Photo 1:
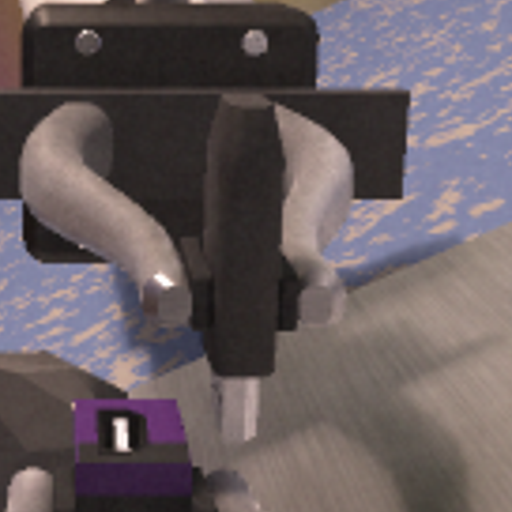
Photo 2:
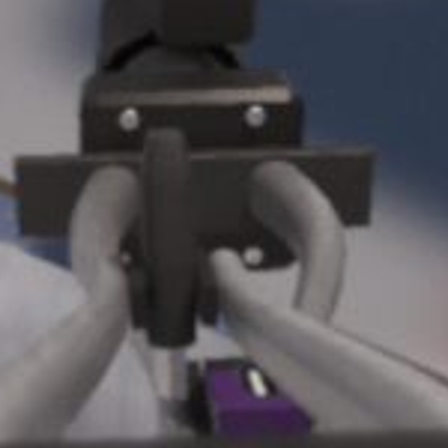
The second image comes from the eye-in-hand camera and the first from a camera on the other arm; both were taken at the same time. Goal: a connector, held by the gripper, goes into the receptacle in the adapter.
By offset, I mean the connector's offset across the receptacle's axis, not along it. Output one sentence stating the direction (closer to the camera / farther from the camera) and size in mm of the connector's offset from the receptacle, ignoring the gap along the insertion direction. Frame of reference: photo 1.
The connector is 3.0 mm farther from the camera.
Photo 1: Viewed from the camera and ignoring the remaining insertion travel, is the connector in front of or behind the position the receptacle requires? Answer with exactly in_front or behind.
behind
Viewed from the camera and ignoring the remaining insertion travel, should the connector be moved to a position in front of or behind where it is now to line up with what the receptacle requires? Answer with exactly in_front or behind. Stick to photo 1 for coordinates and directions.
in_front
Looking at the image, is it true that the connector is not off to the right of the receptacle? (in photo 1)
No
